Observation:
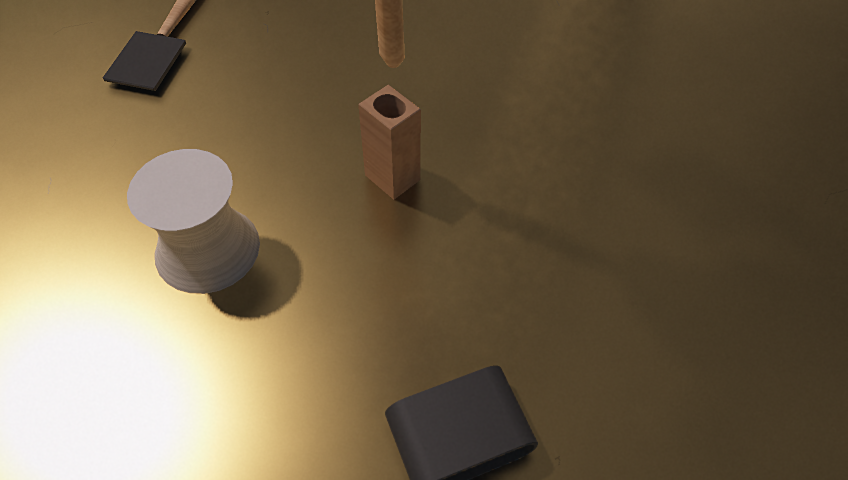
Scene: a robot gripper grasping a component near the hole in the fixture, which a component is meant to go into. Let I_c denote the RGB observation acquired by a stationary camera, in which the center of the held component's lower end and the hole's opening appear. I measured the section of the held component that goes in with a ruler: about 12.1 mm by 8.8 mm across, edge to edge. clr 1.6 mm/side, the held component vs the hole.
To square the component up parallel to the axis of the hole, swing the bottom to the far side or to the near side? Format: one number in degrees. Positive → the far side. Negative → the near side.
0
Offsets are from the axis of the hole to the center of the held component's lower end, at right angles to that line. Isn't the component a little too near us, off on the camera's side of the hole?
No
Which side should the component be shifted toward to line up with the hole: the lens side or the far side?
the lens side
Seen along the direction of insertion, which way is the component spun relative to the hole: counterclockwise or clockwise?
It's spun clockwise.
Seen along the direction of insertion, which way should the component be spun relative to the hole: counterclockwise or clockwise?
It should be spun counterclockwise.
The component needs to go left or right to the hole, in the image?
Left
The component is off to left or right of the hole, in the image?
Right
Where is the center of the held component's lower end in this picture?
(392, 62)
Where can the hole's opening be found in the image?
(389, 106)
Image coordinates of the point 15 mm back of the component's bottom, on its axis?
(390, 32)
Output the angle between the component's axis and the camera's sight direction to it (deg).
48
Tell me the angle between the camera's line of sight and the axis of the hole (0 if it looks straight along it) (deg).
45
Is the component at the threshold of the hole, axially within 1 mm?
No
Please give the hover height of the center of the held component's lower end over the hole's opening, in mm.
23
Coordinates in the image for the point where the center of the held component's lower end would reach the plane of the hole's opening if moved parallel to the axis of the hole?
(393, 102)
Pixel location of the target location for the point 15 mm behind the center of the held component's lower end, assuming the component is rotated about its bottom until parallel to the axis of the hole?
(391, 32)
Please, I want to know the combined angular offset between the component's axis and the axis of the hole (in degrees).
1
